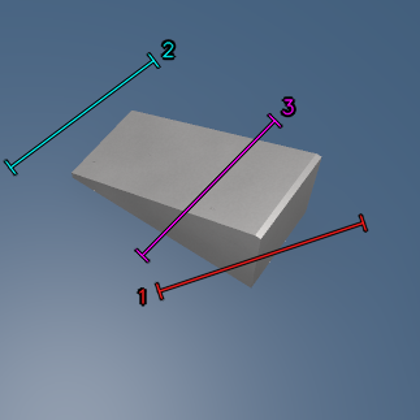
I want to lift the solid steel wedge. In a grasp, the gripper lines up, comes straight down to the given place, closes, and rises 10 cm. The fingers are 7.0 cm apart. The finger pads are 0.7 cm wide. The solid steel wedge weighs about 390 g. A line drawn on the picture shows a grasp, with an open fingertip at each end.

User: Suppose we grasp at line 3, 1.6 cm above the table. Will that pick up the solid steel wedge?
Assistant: Yes
